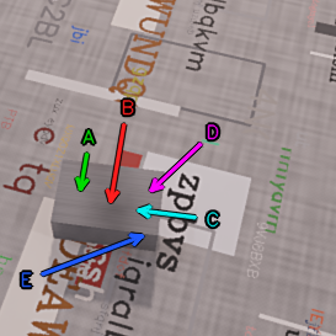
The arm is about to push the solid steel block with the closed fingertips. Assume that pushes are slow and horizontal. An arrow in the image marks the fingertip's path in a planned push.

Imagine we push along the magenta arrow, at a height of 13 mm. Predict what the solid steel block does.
It slides, and turns clockwise by about 20° (seen from above).
